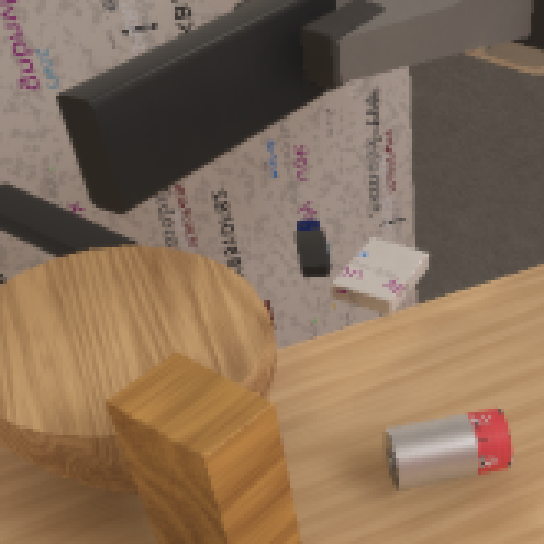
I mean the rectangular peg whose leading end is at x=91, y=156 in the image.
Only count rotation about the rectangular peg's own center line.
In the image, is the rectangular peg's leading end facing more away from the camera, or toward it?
Toward
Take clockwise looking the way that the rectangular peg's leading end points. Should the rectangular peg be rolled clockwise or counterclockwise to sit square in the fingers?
Counterclockwise
